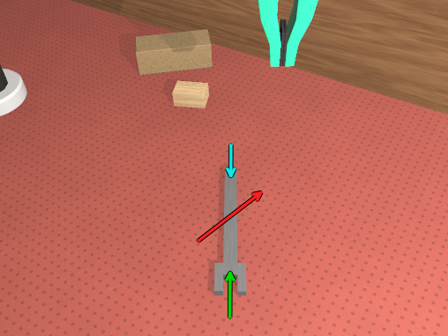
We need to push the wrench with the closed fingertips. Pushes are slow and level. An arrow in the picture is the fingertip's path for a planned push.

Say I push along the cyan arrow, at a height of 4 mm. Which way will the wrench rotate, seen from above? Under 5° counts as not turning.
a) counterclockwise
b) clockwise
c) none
c
